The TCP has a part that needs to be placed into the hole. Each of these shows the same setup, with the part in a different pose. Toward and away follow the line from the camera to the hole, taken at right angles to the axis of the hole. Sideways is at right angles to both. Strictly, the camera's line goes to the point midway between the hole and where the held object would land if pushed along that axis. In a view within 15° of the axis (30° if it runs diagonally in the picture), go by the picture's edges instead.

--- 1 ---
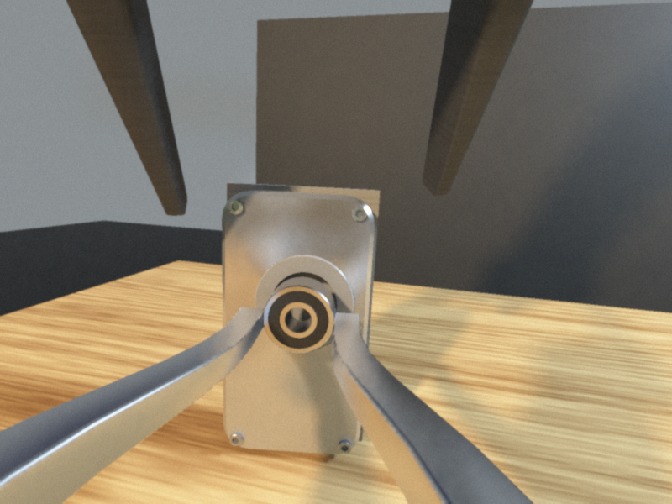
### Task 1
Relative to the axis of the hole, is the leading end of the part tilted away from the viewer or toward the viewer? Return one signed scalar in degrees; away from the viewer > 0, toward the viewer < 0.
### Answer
0
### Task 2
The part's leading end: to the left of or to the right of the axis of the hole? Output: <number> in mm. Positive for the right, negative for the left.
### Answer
0
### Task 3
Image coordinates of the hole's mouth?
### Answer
(304, 304)
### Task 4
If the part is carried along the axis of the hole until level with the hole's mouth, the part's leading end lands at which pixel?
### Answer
(304, 304)

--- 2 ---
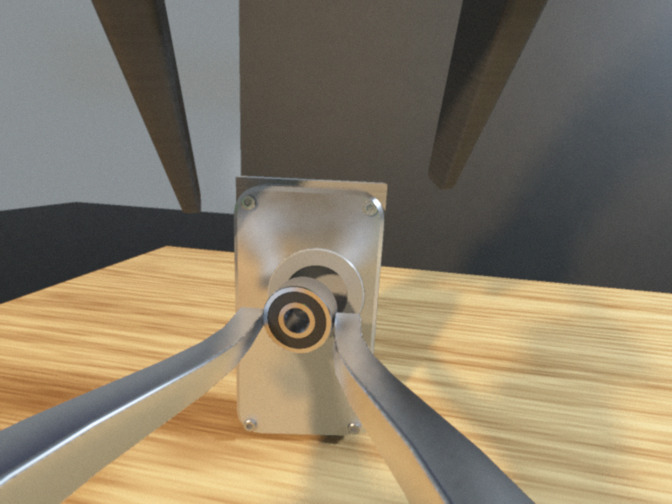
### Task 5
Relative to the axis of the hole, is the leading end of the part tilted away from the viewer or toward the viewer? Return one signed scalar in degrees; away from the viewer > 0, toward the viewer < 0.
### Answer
0
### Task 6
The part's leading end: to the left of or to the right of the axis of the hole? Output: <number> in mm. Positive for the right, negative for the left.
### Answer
-3
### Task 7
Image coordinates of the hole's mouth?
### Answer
(315, 295)
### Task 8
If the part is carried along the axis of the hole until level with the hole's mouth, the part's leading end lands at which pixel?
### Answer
(306, 298)

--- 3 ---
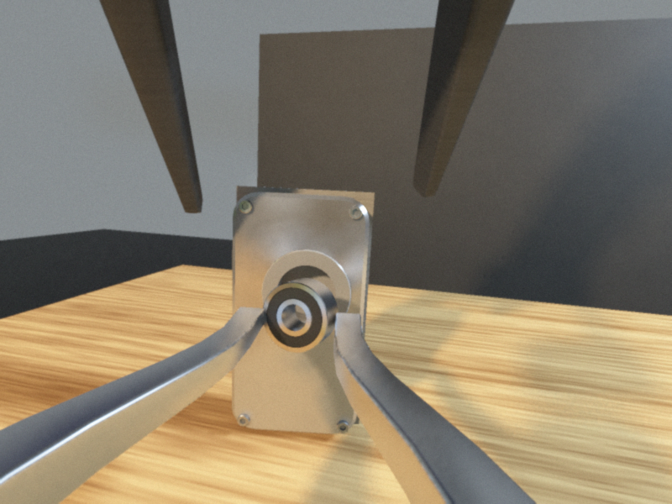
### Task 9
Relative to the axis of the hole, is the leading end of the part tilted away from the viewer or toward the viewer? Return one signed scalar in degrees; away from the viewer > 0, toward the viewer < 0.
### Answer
0
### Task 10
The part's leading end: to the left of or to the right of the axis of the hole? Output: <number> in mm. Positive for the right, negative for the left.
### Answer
2
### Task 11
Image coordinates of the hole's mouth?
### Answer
(306, 294)
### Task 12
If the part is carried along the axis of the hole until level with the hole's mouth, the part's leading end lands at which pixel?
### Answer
(312, 295)

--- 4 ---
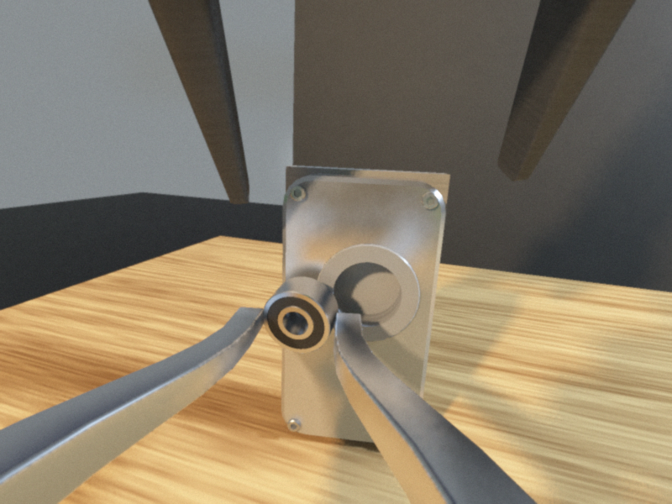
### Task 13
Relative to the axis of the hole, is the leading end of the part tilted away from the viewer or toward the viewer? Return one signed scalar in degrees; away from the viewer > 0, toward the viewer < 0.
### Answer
-9
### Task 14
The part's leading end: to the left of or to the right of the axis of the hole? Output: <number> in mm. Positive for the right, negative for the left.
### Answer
-18
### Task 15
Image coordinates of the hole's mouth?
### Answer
(366, 295)
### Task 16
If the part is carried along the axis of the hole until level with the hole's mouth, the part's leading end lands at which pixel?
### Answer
(307, 303)

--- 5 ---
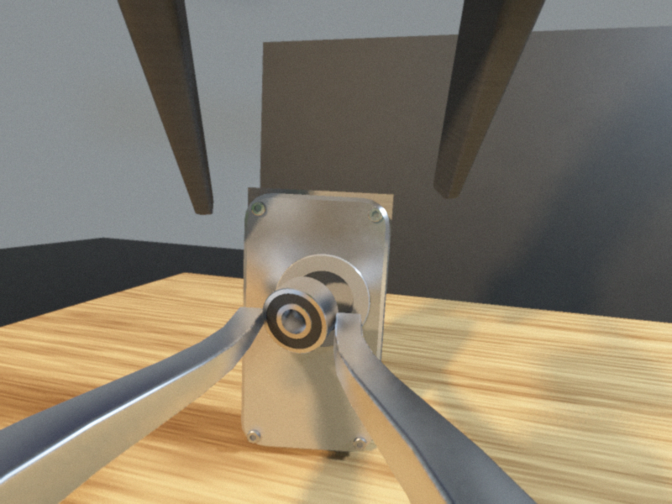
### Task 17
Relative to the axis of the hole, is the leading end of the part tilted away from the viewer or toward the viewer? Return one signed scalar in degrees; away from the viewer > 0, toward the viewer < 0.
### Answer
-13
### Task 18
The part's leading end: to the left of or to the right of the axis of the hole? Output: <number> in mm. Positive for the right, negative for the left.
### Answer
-4
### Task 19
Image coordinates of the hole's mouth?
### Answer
(322, 301)
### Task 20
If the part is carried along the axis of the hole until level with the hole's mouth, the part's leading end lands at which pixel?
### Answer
(309, 299)

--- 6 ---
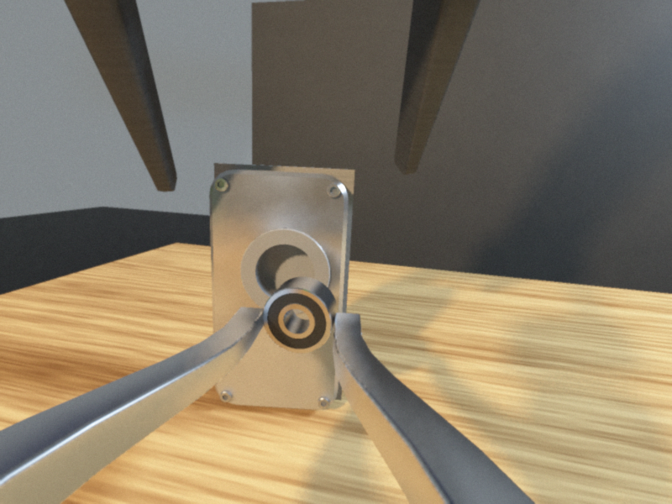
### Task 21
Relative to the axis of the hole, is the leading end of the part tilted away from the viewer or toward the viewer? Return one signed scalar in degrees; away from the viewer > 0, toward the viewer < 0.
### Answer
-5
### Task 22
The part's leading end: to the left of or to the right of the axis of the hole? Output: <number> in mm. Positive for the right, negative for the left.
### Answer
11
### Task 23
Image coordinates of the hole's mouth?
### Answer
(285, 273)
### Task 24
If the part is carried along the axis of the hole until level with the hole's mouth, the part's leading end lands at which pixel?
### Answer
(310, 288)

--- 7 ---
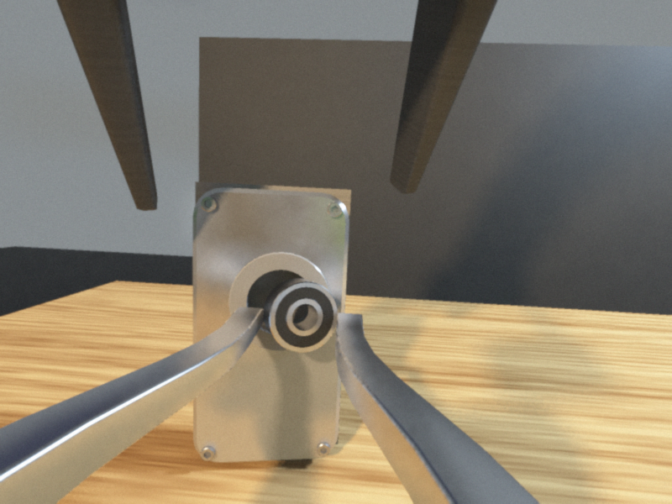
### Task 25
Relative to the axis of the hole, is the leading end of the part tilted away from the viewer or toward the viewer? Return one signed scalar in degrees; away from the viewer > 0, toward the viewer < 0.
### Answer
5
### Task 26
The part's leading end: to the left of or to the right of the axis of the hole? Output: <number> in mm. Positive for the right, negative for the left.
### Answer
5
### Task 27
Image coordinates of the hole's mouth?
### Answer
(280, 302)
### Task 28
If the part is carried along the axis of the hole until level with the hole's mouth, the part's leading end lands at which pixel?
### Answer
(296, 308)

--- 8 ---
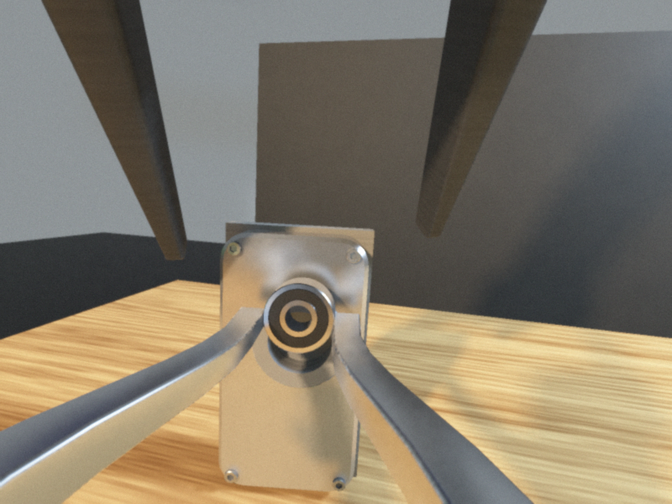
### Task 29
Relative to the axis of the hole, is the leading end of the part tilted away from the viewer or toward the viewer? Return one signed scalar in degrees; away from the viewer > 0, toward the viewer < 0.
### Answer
3
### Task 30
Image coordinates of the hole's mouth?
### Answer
(299, 343)
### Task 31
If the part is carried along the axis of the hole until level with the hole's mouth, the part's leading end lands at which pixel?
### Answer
(304, 305)
